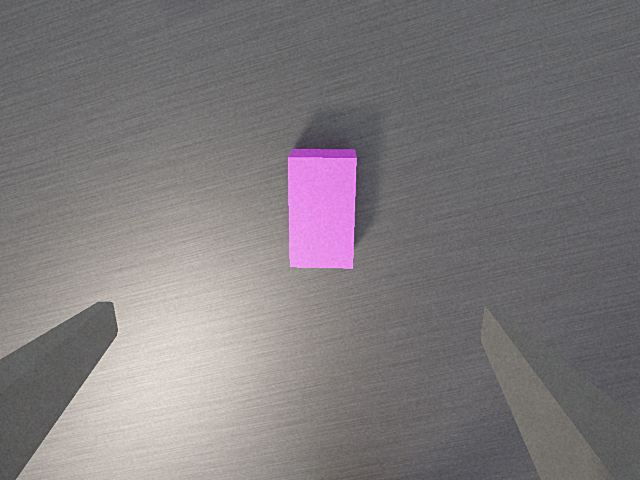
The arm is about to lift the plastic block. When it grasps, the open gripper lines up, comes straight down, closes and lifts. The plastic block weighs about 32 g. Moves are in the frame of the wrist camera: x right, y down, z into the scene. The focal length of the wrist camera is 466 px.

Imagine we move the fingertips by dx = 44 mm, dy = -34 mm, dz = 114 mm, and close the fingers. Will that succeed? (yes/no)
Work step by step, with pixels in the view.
Open fingertips: [308, 207] and [491, 208]
Their height above the table: 9 mm
Way in: a finger hits the plastic block at [306, 223].
Answer: no
